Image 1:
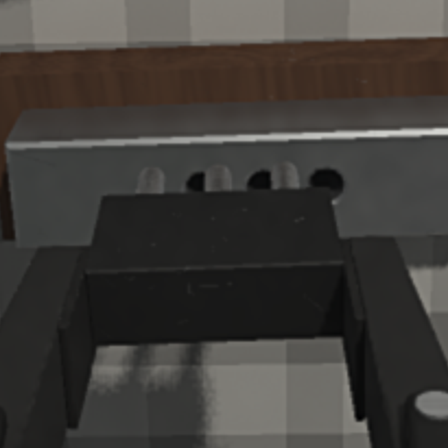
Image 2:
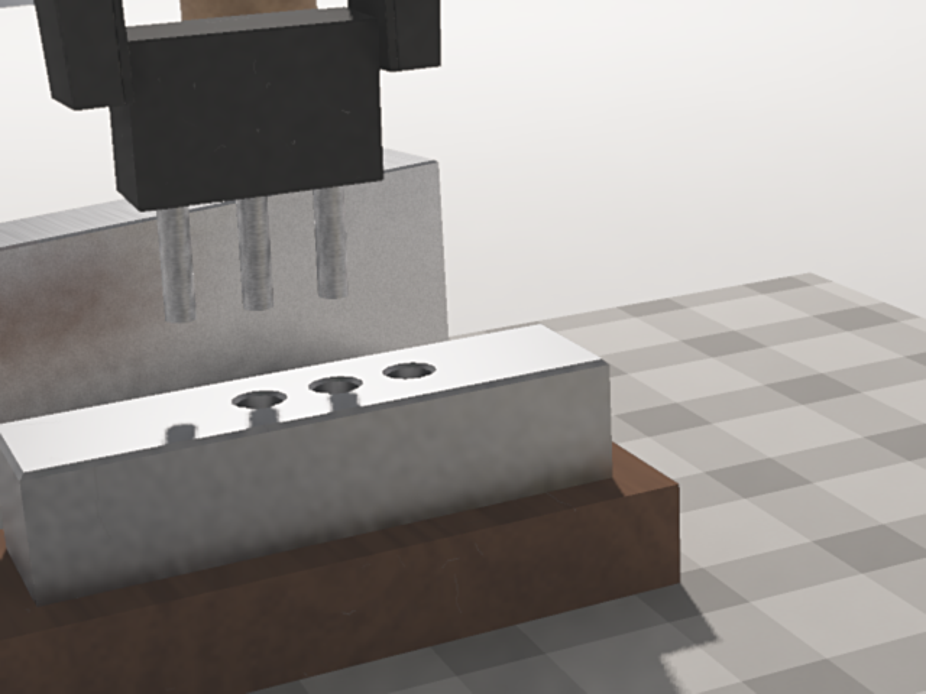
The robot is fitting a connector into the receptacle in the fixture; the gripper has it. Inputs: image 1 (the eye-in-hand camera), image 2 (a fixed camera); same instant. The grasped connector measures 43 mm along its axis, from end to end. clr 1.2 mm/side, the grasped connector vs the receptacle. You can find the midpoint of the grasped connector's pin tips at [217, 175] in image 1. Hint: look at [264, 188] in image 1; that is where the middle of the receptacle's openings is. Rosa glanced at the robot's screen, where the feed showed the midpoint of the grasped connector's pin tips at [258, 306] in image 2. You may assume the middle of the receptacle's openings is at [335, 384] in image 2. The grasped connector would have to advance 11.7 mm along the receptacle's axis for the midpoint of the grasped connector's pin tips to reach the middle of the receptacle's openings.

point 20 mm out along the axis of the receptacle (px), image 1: [266, 235]
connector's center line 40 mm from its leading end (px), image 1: [216, 296]
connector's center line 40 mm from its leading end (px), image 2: [241, 40]
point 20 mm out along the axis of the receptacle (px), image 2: [325, 256]
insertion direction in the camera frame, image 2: [0.05, 0.95, 0.31]
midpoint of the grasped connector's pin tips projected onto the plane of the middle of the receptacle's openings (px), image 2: [265, 379]
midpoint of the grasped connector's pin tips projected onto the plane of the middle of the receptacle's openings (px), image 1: [219, 151]
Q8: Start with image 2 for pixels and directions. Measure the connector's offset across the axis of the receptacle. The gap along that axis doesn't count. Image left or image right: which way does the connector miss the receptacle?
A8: Image left
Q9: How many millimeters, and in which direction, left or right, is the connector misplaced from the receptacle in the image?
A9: 11 mm, left
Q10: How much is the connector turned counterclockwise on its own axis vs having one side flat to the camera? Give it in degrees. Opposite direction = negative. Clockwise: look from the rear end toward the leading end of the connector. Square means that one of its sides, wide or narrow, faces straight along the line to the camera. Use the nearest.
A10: 17
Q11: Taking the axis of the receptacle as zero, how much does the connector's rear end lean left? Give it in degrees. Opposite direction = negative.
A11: -1
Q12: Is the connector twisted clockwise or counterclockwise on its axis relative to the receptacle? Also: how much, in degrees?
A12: 0 deg
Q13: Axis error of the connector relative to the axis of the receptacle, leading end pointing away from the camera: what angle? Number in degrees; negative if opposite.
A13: 2
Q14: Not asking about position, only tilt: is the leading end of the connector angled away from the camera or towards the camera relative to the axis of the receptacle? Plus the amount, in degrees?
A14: away, 2 deg
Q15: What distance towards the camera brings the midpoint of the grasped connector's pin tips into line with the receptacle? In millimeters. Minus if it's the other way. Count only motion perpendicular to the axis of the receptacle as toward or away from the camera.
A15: 5
